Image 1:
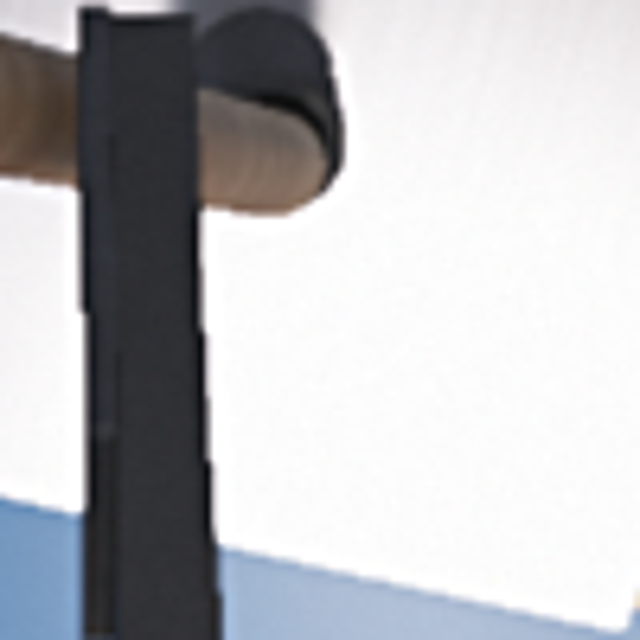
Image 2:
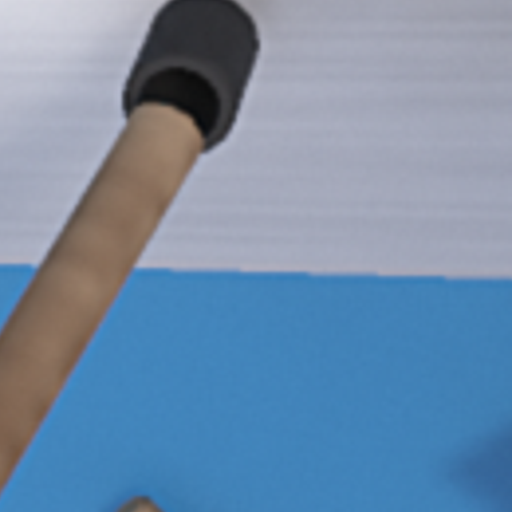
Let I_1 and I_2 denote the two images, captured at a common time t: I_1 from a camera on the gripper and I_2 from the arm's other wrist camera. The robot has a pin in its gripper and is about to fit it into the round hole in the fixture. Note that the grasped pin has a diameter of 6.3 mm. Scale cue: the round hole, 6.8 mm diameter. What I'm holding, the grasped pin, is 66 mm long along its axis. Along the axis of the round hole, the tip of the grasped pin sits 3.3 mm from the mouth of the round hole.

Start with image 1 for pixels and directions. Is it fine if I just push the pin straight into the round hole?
No. Swing the pin's rear end 13° to the right and 26° further from the camera, pivoting on its tip. Then push it straight in.
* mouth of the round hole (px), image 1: (270, 146)
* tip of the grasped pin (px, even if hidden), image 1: (274, 167)
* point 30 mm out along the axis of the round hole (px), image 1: (302, 357)
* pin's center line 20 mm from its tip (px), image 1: (182, 146)
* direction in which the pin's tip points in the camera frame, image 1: [0.29, 0.10, 0.95]
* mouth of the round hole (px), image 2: (178, 106)
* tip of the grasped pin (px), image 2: (171, 125)
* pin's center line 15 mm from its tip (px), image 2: (83, 272)
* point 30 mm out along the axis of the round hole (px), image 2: (102, 303)
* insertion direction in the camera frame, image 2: [0.26, -0.62, 0.74]
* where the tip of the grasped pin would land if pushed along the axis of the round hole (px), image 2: (178, 106)
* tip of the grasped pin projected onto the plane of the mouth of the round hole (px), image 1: (271, 146)
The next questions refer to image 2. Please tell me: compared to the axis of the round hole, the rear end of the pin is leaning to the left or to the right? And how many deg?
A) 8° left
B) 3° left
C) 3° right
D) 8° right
A
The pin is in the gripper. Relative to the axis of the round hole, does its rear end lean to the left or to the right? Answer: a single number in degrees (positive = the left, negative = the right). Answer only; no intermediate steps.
8
